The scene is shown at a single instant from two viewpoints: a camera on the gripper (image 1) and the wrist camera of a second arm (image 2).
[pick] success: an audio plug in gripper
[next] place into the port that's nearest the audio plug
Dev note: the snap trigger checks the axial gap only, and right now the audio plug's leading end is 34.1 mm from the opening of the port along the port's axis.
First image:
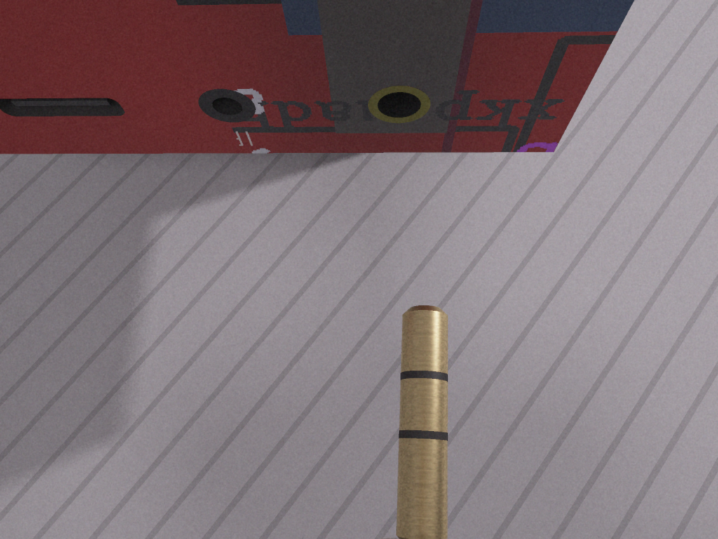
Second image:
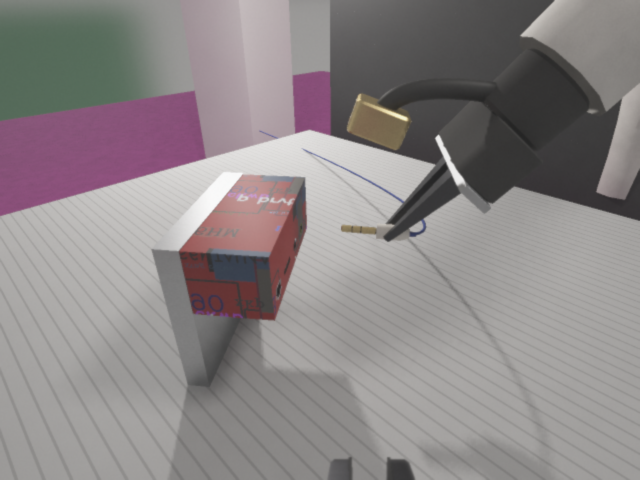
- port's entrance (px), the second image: (301, 228)
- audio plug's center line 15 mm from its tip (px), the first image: (423, 419)
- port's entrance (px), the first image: (399, 105)
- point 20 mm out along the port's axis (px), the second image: (324, 230)
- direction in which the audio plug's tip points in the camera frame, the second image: [-0.99, -0.09, 0.13]
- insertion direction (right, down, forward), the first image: [0.02, -0.94, 0.33]
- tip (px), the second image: (341, 228)

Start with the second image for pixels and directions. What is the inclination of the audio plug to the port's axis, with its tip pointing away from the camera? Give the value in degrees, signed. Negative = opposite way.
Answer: 1

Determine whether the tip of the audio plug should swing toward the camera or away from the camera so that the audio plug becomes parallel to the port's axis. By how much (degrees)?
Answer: 1° toward
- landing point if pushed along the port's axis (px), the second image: (301, 225)
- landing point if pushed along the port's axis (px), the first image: (421, 102)

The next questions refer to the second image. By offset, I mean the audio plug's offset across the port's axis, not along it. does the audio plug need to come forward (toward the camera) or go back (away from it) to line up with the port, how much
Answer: forward, 2.7 mm

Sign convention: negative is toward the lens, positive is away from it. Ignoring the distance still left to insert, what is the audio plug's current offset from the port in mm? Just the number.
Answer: 2.7
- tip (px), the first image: (425, 309)
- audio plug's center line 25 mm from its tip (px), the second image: (370, 230)
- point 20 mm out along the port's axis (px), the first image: (399, 219)
